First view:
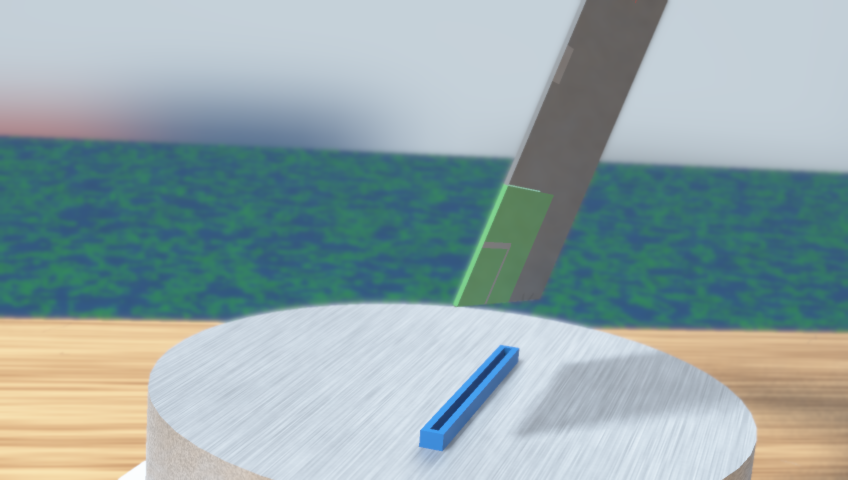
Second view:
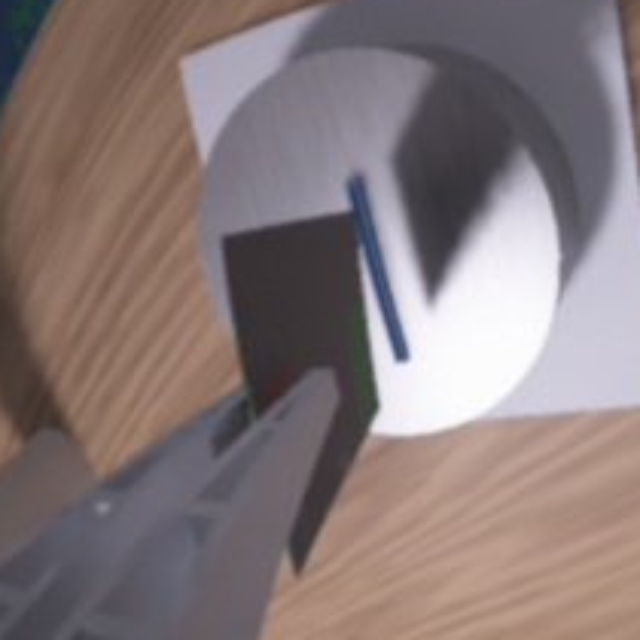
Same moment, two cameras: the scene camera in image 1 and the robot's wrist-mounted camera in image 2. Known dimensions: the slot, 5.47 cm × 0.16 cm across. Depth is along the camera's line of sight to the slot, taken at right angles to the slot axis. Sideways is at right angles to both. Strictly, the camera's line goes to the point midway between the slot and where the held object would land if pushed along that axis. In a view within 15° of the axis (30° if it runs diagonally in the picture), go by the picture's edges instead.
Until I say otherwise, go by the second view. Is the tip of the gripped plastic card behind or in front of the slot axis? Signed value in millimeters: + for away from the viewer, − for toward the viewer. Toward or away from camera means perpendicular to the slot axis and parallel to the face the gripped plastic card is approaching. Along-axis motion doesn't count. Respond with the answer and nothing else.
-2

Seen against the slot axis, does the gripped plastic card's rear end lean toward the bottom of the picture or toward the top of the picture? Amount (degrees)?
1.1° up

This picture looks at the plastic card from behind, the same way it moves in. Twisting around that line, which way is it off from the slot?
Clockwise.

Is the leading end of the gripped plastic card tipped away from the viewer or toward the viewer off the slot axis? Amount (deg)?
18.7° away

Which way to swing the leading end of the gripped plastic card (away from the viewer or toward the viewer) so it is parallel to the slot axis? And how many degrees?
18.7° toward
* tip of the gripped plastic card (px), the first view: [500, 302]
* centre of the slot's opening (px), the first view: [474, 384]
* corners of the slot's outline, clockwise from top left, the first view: [503, 348], [511, 349], [439, 429], [431, 427]
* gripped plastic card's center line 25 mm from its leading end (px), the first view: [551, 182]
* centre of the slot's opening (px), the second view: [375, 276]
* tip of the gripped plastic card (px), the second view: [365, 311]
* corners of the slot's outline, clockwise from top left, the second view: [349, 188], [354, 187], [401, 357], [397, 358]
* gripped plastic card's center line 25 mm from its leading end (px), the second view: [344, 331]
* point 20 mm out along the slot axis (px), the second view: [345, 303]
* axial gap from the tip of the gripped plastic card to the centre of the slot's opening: 19 mm
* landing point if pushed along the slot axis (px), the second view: [391, 285]
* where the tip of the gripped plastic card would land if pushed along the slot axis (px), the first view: [491, 394]

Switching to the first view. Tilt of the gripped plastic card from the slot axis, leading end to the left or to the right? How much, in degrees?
17.6° left

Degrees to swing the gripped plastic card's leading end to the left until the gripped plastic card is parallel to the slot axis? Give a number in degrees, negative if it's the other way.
-17.6
